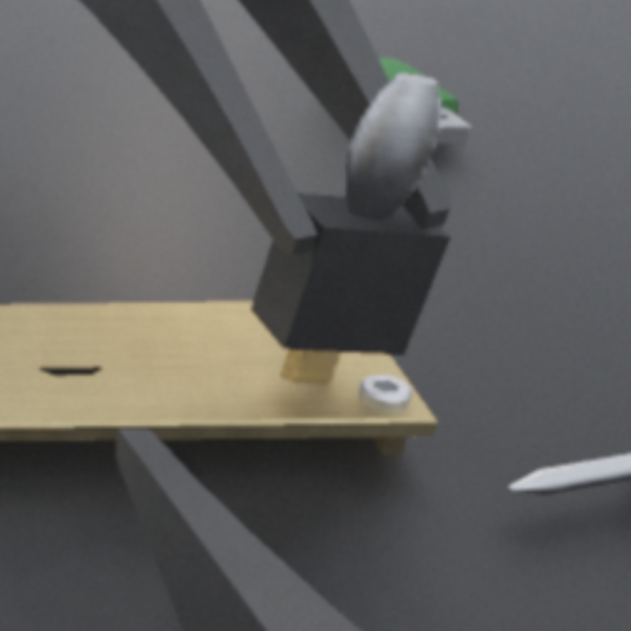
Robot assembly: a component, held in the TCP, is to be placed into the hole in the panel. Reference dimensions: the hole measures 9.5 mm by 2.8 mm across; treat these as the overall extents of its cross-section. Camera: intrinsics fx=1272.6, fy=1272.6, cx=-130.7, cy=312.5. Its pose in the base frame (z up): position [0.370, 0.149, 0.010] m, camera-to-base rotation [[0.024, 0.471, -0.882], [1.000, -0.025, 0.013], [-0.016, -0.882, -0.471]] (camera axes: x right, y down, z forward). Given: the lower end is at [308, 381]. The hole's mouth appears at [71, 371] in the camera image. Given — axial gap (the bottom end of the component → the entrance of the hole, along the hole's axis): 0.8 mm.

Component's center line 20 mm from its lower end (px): [352, 257]
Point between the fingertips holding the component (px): [370, 232]
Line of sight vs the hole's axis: 60 degrees
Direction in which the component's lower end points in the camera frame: [-0.14, 0.87, 0.47]
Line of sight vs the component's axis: 64 degrees
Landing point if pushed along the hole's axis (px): [307, 385]
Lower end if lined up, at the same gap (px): [71, 366]
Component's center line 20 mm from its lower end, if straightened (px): [329, 255]
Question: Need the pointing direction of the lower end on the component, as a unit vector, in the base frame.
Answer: [-0.01, -0.16, -0.99]
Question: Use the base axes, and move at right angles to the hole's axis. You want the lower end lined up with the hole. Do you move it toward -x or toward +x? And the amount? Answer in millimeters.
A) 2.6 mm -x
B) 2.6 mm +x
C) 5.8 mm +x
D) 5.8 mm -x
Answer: D
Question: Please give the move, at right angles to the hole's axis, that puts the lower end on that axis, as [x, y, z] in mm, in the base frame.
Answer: [-5.8, -33.1, 0.0]
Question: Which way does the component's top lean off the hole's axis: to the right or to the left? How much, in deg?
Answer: Right, 9 degrees
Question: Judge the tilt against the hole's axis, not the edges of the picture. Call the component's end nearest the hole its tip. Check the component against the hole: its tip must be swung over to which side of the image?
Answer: Right
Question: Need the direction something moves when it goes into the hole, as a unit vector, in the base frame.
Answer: [0.00, 0.00, -1.00]
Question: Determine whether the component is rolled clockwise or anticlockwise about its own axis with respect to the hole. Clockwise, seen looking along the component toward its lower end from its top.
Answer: Anticlockwise
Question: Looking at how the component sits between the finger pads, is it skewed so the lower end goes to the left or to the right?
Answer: Left
